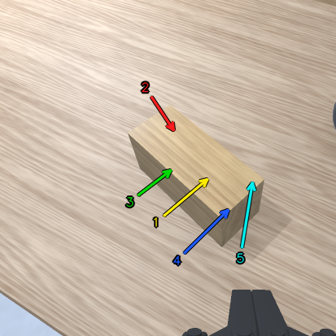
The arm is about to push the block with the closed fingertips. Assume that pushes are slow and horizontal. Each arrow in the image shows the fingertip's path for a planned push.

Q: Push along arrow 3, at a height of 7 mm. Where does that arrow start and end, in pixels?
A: From (138, 194) to (170, 170)

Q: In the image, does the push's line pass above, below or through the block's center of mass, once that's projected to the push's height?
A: Above it

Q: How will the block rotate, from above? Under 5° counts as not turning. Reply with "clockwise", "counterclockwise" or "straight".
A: clockwise
